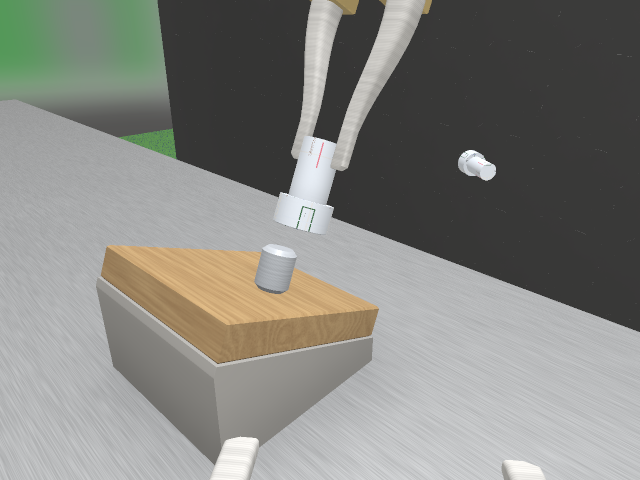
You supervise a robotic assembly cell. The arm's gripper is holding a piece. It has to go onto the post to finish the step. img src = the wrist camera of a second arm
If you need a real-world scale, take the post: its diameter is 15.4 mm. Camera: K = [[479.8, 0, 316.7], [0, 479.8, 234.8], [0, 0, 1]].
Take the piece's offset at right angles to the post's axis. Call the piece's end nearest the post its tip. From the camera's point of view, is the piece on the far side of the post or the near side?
The far side

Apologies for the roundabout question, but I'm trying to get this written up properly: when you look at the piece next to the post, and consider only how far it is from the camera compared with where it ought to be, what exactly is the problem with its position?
It's too far from the camera

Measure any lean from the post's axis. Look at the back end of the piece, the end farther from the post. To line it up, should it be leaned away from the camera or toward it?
Toward it

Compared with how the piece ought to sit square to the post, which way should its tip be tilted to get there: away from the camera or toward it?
Away from the camera

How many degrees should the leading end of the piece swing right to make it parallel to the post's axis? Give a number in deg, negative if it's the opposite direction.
1
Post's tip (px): (280, 247)
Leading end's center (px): (299, 227)
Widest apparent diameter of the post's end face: 26 px
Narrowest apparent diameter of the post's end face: 5 px
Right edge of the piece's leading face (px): (326, 234)
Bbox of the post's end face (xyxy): [268, 244, 293, 252]
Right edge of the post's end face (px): (293, 251)
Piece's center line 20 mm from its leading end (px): (311, 185)
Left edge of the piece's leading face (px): (272, 219)
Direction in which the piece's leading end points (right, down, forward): [-0.27, 0.96, 0.10]
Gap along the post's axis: 9 mm
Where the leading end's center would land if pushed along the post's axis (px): (294, 246)
